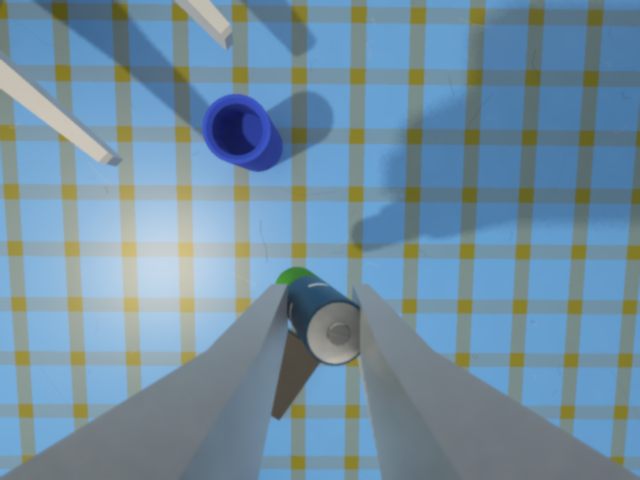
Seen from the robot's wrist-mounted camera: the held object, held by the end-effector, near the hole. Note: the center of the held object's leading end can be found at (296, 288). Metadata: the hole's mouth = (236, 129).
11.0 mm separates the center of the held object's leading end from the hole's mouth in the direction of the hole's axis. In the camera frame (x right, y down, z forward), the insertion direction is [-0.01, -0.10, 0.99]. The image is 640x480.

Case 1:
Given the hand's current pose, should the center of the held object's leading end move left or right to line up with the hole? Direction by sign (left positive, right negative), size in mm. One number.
20.2
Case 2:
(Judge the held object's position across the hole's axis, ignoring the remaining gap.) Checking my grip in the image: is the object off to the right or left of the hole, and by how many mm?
Right, 20.2 mm
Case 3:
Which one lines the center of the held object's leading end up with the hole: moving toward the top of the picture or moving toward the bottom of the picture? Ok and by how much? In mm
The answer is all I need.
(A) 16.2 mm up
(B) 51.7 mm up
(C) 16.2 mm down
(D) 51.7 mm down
B
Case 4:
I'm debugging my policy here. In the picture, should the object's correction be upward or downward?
Upward
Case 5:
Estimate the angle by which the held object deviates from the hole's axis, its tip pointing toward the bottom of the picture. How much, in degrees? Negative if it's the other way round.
1
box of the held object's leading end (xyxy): [274, 266, 318, 310]
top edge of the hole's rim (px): (236, 102)
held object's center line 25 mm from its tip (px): (312, 306)
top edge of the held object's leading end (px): (296, 266)
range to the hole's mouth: 15.1 cm
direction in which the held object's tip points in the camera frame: [-0.22, -0.08, 0.97]
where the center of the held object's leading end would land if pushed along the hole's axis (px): (297, 281)
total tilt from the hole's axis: 13°
